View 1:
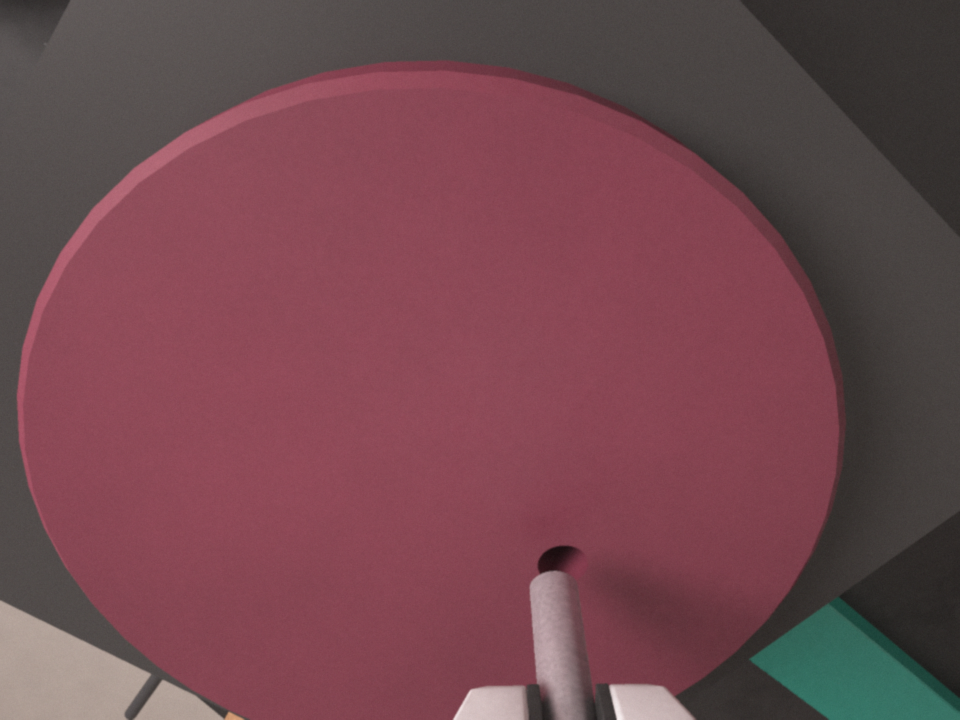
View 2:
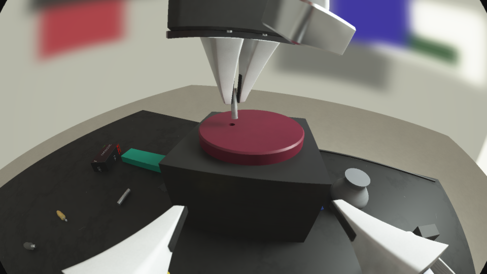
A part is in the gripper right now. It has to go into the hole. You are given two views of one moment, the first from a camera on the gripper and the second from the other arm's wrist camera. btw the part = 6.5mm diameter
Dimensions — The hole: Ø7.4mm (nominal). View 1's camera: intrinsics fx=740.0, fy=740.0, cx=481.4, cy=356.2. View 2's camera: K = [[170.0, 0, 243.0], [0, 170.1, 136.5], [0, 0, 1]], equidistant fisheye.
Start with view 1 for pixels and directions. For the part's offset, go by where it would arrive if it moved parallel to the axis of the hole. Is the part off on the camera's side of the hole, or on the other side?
the camera's side
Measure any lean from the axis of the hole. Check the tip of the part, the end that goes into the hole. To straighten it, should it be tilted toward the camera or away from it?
Away from it
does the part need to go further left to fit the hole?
no
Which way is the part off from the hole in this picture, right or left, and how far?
Left, 1.7 mm
